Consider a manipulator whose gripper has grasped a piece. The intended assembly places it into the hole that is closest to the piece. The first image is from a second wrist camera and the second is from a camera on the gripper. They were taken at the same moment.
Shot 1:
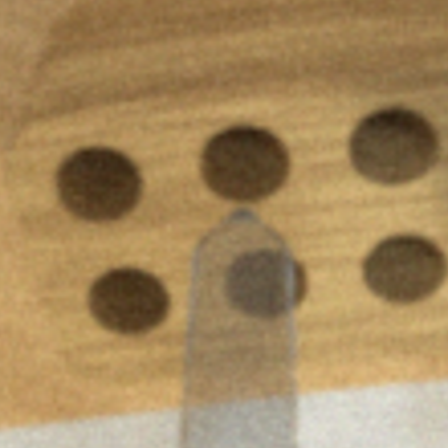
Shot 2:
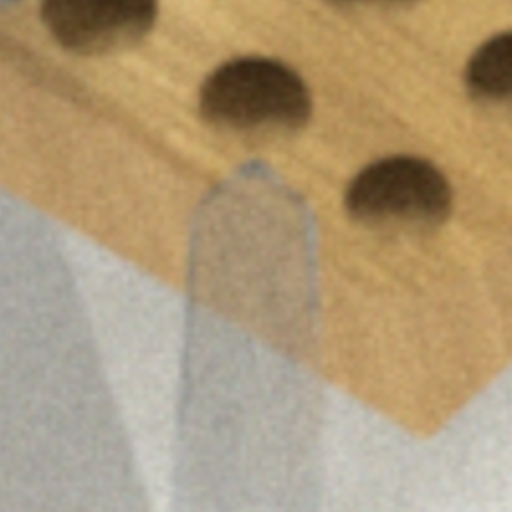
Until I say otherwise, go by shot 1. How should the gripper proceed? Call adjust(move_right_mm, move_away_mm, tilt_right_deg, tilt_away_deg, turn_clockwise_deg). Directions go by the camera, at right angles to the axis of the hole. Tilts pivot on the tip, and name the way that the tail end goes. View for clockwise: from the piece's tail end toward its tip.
adjust(0.1, -0.1, 0, 0, 0)
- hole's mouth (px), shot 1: (244, 164)
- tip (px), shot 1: (242, 217)
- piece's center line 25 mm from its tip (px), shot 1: (241, 307)
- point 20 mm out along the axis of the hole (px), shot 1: (243, 225)
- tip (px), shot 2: (254, 171)
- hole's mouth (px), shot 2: (254, 105)
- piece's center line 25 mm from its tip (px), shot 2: (252, 284)
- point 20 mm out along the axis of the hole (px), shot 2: (253, 182)
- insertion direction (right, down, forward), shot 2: [0.01, -0.74, 0.68]
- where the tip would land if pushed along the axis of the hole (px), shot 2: (256, 105)
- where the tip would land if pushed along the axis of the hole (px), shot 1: (243, 165)

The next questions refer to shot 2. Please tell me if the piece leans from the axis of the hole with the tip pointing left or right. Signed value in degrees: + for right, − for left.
0
